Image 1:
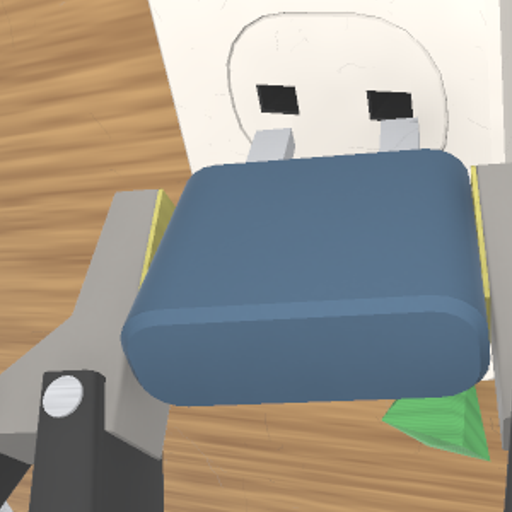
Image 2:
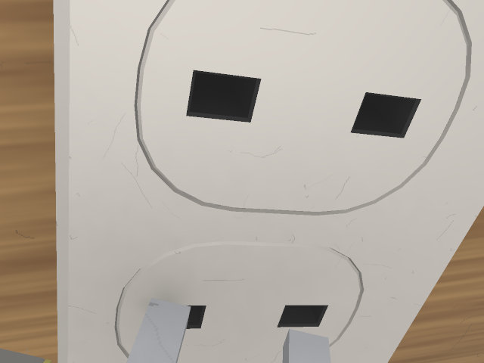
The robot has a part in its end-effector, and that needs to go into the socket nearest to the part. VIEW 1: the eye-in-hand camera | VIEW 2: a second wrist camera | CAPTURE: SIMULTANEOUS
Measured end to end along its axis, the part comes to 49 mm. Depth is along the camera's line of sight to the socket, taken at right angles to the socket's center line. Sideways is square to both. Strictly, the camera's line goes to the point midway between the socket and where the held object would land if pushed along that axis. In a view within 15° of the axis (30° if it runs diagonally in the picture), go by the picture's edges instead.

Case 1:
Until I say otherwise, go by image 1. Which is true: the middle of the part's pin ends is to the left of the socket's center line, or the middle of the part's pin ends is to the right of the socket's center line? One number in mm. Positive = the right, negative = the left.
4.1

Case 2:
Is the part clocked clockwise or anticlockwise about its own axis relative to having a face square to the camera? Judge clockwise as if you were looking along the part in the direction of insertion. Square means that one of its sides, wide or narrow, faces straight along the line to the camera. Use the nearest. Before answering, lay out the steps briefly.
Across its tip, its midline runs from [259, 138] to [418, 125]
Square to the camera, that would run from [257, 119] to [417, 144]
So it's rolled about 16° anticlockwise
So: Anticlockwise

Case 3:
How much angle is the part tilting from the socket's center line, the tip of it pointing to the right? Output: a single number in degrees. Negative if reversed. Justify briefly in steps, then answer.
Tip at [337, 132]
30 mm back along its center line: [319, 249]
If it were straight, that would be at [255, 233]
The difference has a component of 58.3 px to the right
At about 7.17 px/mm, that's 58.3 / 7.17 = 8.1 mm
Its tail end leans asin(8.1 / 30) = 16° that way, so its tip points to the left
So: -16

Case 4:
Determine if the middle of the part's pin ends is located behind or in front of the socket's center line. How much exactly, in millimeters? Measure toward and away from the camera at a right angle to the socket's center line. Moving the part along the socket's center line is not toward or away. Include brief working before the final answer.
Image 1: tip at [337, 132], socket at [332, 103]
Image 2: tip at [237, 324], socket at [243, 316]
Let g be the gap along the axis, d the offset away from image 1's camera, and s the offset to the right in image 1
s ≈ 4.1 mm
In image 1 it looks 3.1 mm out along the axis: 0.59 g + 0.81 d - 0.02 s = 3.1
In image 2 it looks 1.0 mm out along the axis: 0.79 g - 0.28 d - 0.54 s = 1.0
Solving: g = 4.3 mm, d = 0.8 mm
So: Behind, 0.8 mm
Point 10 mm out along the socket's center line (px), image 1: [308, 129]
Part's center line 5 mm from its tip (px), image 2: [234, 349]
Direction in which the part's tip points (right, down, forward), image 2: [0.10, -0.46, 0.88]
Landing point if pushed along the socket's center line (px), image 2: [233, 303]
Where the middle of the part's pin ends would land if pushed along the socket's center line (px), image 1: [347, 120]

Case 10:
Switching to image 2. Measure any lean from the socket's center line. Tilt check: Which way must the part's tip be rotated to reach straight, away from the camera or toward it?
The tip must be rotated 10° toward the camera.
